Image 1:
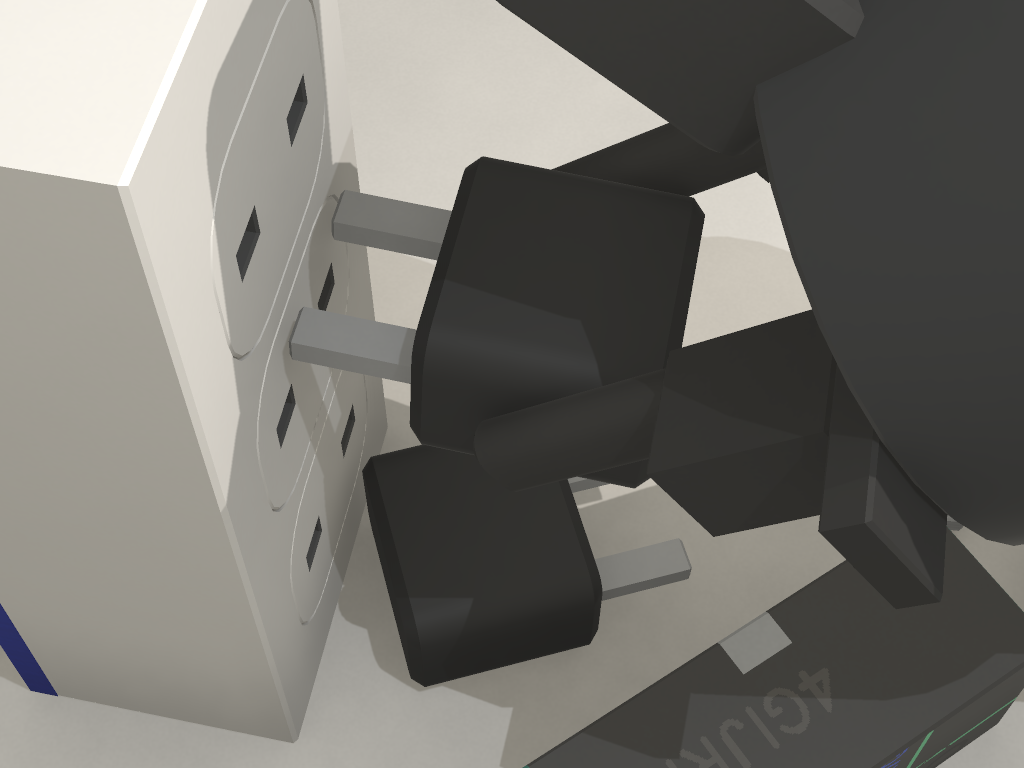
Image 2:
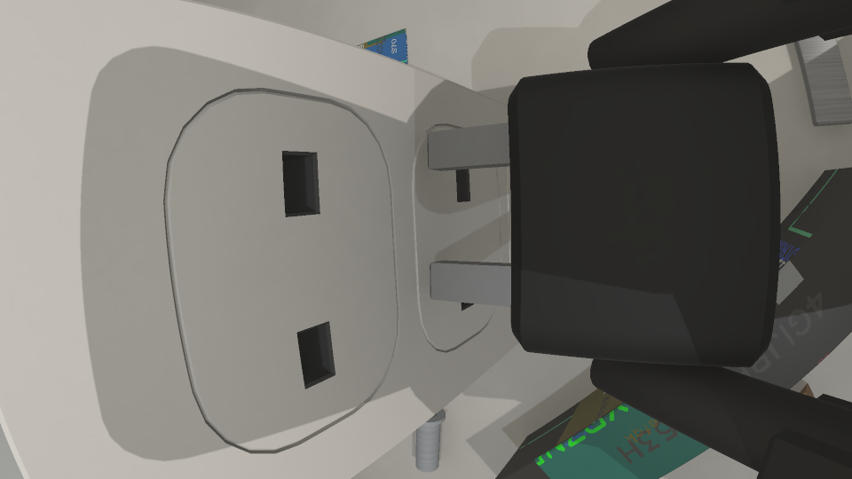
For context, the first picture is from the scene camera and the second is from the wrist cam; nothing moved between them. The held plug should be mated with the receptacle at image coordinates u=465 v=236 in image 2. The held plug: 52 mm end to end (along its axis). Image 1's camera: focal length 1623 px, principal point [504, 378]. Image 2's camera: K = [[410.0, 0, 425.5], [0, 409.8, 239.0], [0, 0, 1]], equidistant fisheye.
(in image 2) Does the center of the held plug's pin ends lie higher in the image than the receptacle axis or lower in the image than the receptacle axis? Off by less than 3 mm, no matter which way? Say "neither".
higher
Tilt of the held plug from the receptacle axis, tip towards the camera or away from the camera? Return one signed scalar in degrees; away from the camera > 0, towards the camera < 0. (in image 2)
-2.9
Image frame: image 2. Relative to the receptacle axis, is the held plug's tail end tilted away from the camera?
yes
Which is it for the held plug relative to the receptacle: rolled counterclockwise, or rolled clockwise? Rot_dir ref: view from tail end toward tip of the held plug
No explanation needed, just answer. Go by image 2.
clockwise
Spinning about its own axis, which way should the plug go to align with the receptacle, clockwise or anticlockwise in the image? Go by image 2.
It should go anticlockwise.
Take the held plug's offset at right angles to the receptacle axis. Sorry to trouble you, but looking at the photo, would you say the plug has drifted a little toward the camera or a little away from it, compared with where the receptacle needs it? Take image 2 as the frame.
toward
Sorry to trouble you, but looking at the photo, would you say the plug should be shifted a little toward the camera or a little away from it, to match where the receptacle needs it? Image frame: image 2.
away
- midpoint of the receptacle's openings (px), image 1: [306, 353]
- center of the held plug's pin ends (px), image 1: [316, 271]
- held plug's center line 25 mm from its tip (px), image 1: [489, 306]
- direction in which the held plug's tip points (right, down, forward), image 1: [-0.98, -0.20, 0.07]
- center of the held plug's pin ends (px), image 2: [433, 215]
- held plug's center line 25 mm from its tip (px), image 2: [580, 214]
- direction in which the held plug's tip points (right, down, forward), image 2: [-0.86, -0.01, 0.51]
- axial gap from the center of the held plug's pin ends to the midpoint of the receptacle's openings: 1 mm
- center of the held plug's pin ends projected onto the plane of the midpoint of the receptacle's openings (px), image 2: [426, 215]
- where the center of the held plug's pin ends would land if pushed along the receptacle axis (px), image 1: [306, 269]
